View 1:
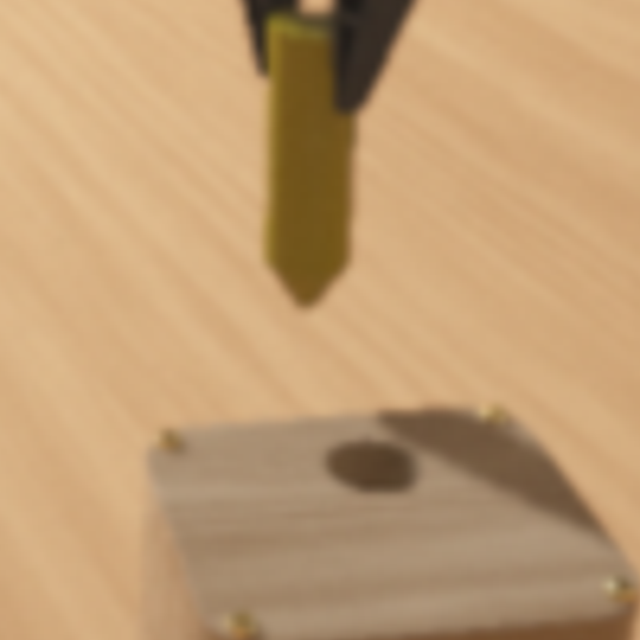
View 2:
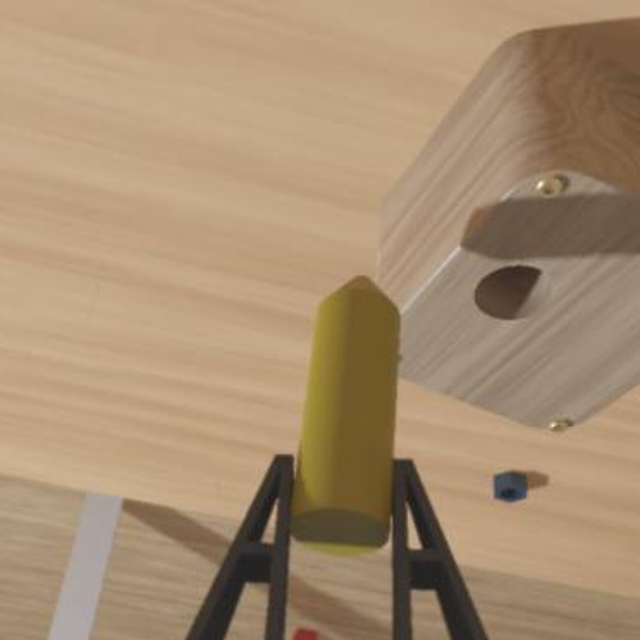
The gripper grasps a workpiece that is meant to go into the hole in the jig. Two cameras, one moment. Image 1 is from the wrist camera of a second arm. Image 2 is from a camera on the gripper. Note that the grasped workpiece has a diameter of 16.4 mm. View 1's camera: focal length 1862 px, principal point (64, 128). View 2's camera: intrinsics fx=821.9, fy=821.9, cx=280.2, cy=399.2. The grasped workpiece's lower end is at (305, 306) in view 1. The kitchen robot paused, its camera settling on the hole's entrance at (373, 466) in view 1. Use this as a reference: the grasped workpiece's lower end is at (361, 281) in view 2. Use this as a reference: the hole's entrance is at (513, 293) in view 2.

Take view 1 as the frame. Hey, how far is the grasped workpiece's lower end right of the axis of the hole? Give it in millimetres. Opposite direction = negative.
-14.3
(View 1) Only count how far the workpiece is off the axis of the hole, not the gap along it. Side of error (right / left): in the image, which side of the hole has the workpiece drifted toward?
Left
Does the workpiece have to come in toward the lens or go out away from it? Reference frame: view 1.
in
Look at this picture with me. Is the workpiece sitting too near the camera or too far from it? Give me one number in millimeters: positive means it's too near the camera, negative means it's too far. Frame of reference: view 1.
-33.4 mm
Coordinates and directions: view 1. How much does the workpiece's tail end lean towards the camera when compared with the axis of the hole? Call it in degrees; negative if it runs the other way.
-1
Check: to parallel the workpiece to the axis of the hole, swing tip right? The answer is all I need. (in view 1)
no
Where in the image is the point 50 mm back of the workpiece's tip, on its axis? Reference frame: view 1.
(314, 55)
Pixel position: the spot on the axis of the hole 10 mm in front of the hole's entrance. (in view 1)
(378, 416)
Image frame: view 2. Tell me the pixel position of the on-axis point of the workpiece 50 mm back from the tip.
(341, 499)
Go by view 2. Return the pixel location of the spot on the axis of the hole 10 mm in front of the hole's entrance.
(517, 327)
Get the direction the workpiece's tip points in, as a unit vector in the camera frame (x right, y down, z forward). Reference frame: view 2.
[0.12, -0.81, 0.58]
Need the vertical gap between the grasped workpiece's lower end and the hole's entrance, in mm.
12.2 mm
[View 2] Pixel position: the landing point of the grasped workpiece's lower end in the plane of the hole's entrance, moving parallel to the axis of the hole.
(363, 239)
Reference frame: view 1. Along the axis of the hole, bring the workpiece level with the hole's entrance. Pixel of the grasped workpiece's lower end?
(301, 364)
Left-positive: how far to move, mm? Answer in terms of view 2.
-31.3 mm
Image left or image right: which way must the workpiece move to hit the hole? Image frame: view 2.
Image right
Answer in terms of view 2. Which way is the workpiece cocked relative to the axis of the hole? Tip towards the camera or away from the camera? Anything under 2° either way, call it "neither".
neither
